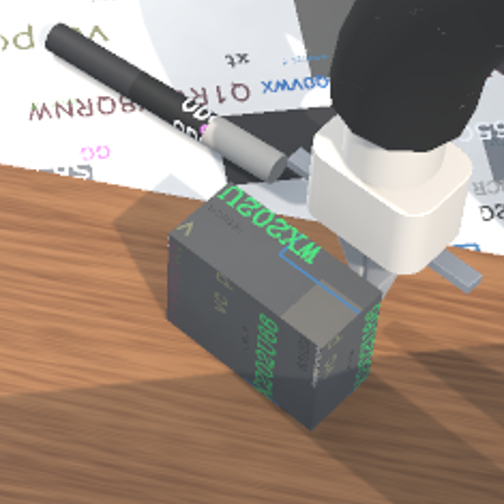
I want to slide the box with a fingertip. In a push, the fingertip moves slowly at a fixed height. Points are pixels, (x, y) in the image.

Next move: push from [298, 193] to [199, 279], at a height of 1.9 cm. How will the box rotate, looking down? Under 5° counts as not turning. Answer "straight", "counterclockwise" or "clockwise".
counterclockwise
